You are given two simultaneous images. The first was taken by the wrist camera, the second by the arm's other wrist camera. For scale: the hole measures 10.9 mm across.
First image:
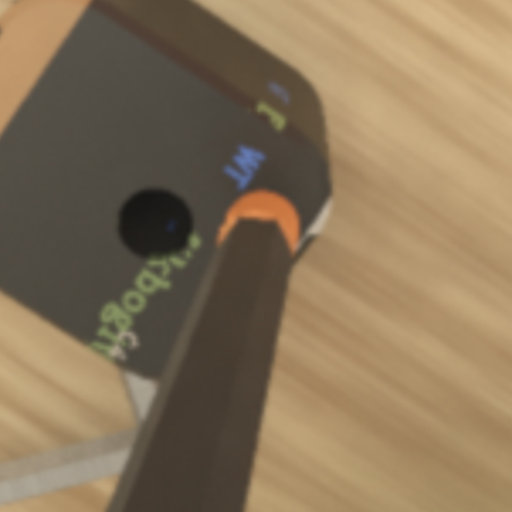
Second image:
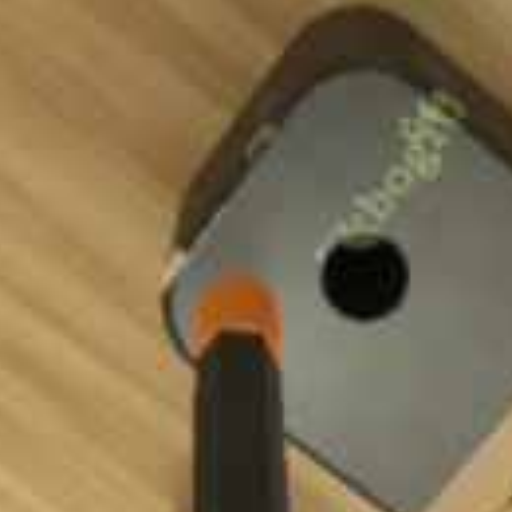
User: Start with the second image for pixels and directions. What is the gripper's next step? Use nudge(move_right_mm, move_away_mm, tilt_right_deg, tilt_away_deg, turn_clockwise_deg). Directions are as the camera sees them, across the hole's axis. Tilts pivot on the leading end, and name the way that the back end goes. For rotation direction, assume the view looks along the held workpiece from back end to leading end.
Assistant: nudge(15.3, -2.1, -3, -8, 0)
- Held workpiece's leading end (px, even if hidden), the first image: (263, 226)
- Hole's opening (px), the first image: (155, 224)
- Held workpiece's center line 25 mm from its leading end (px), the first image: (249, 270)
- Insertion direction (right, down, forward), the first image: [0.01, -0.23, 0.97]
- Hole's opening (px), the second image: (364, 277)
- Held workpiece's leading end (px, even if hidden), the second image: (236, 310)
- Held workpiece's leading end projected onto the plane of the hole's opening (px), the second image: (238, 291)
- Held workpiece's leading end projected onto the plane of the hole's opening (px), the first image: (263, 207)
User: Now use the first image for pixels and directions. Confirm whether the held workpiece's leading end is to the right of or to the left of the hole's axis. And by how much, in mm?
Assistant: Right, 14.7 mm
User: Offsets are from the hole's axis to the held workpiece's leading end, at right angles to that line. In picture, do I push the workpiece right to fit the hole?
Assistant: No
